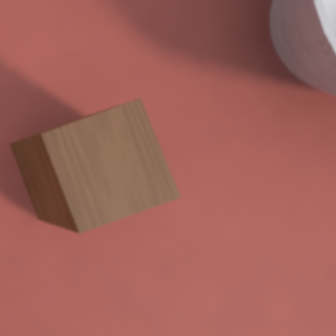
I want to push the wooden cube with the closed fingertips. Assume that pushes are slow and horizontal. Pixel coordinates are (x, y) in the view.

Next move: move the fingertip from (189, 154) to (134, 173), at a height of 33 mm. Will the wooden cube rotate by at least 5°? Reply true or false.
true
